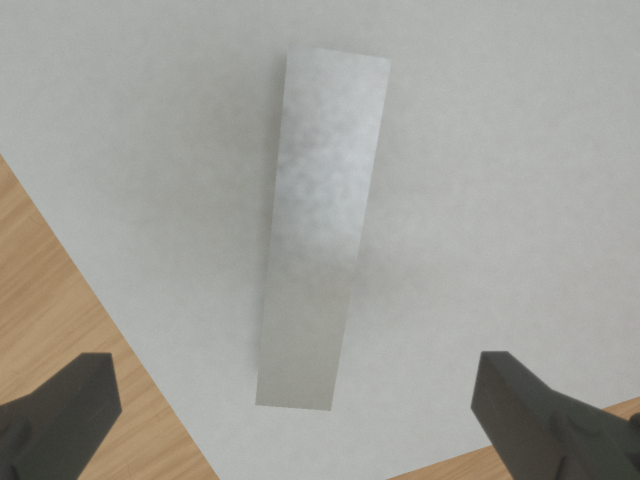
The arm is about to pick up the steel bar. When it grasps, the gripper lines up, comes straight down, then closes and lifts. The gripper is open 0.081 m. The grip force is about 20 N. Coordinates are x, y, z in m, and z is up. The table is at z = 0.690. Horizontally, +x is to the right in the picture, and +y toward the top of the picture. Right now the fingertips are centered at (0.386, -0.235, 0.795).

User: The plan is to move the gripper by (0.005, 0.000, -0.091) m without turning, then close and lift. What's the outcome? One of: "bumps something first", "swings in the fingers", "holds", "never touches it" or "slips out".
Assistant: holds

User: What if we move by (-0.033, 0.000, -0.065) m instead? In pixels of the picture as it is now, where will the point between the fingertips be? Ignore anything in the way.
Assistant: (220, 272)

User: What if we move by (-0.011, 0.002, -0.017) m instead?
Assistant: (260, 333)
